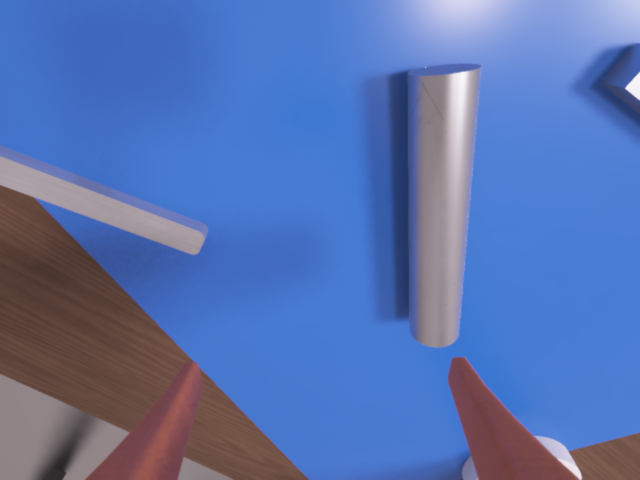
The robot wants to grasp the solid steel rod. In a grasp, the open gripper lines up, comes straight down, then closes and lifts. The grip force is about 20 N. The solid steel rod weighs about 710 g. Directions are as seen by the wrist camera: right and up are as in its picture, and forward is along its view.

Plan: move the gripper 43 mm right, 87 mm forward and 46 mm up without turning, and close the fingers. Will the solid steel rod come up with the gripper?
Yes

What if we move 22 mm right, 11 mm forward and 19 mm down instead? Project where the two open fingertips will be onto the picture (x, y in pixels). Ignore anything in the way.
[283, 421] and [509, 417]

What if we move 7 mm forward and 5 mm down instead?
[207, 380] and [441, 375]

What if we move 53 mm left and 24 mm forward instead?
[69, 348] and [271, 344]

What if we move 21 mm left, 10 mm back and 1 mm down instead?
[105, 391] and [380, 386]

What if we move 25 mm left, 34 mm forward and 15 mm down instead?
[162, 381] and [350, 377]

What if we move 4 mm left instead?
[185, 372] and [434, 368]

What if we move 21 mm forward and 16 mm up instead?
[220, 304] and [427, 300]

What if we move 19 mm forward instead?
[218, 352] and [429, 348]
